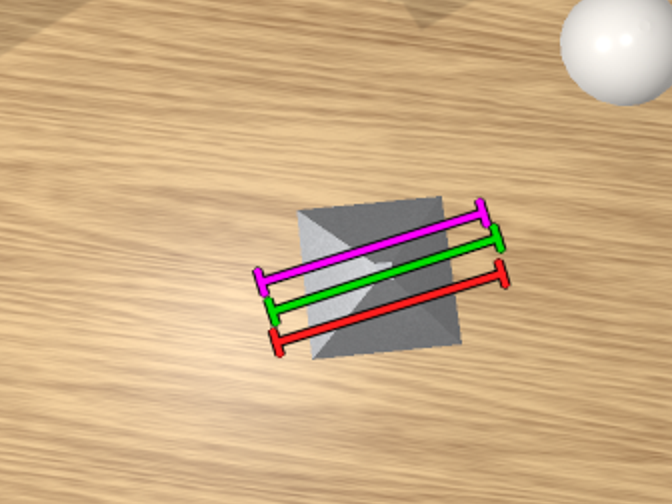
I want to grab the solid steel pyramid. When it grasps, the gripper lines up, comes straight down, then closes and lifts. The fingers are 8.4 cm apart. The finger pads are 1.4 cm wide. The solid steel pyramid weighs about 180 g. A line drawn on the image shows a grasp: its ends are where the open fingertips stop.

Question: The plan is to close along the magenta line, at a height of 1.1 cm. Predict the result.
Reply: It slips out of the fingers as they lift.
